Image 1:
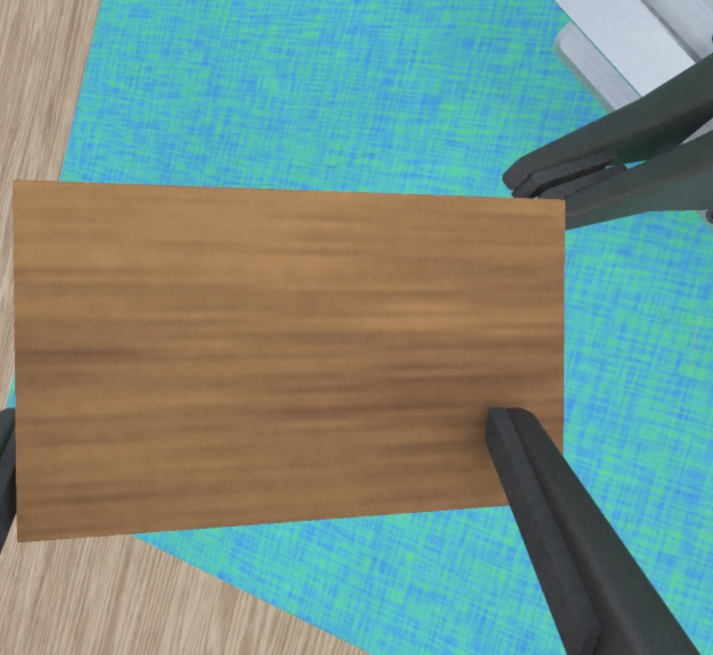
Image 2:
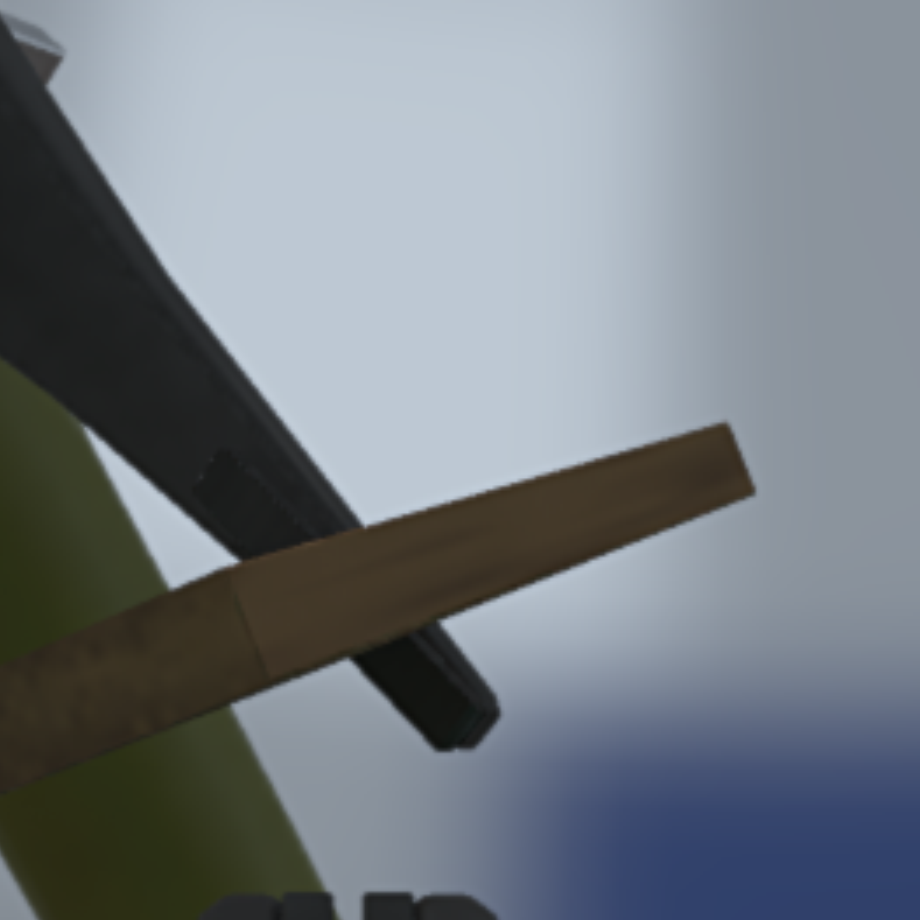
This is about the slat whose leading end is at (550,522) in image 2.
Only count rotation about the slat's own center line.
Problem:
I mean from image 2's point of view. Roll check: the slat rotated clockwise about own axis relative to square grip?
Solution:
no
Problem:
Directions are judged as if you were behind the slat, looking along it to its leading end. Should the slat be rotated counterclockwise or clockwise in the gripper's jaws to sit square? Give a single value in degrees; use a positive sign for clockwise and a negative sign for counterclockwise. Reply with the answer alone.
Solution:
-14
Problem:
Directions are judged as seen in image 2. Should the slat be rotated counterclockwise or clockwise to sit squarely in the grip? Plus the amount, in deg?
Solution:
clockwise, 14°
